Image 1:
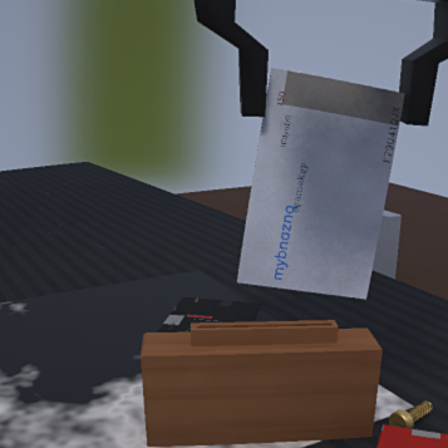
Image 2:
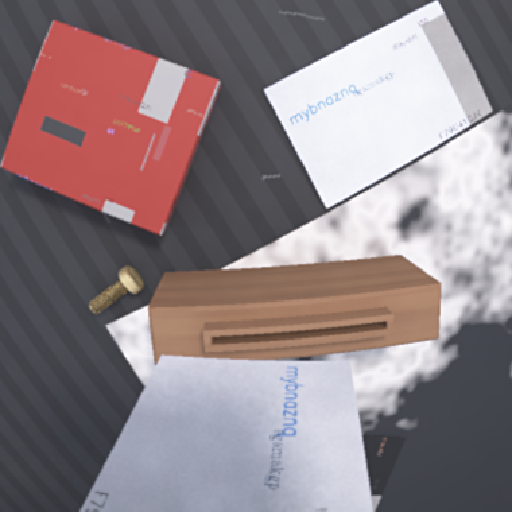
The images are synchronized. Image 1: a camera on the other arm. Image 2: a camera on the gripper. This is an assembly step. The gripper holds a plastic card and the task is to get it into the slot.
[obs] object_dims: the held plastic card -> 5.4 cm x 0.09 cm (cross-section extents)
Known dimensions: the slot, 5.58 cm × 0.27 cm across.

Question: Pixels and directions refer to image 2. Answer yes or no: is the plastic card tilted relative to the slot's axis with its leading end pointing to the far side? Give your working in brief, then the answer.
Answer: Leading end at [254, 361]
50 mm back along its center line: [231, 485]
If it were straight, that would be at [264, 469]
The difference has a component of 12.5 px to the far side
At about 3.72 px/mm, that's 12.5 / 3.72 = 3.4 mm
Its tail end leans asin(3.4 / 50) = 4° that way, so its leading end points to the near side
So: no

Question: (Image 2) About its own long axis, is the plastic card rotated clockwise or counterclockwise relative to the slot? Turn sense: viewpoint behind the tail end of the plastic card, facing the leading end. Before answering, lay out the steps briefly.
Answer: Across its leading end, its midline runs from [166, 356] to [344, 361]
Matched to the slot, that would run from [167, 359] to [344, 358]
So it's rolled about 2° clockwise
So: clockwise

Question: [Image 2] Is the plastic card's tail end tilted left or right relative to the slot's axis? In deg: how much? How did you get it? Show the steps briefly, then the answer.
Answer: Leading end at [254, 361]
50 mm back along its center line: [231, 485]
If it were straight, that would be at [264, 469]
The difference has a component of 37.0 px left
At about 5.1 px/mm, that's 37.0 / 5.1 = 7.3 mm
Its tail end leans asin(7.3 / 50) = 8° that way, so its leading end points right
So: 8° left
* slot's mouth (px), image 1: [264, 325]
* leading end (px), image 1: [302, 291]
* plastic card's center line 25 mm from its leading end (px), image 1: [313, 231]
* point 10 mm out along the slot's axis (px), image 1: [265, 302]
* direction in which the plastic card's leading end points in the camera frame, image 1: [-0.17, 0.96, 0.24]
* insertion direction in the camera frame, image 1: [-0.05, 0.94, 0.35]
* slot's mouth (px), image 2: [300, 335]
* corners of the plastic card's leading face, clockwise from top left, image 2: [166, 355], [344, 360], [344, 362], [166, 357]
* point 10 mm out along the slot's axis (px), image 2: [305, 348]
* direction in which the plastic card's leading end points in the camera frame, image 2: [0.11, -0.12, 0.99]
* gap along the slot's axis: 14.4 mm
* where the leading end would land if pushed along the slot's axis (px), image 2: [252, 341]
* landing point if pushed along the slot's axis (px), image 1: [300, 323]

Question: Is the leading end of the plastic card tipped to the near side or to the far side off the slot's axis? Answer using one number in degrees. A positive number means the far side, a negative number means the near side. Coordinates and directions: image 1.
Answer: -6

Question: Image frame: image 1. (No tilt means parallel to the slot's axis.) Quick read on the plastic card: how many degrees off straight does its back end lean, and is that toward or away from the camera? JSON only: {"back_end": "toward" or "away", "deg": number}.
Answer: {"back_end": "away", "deg": 6}
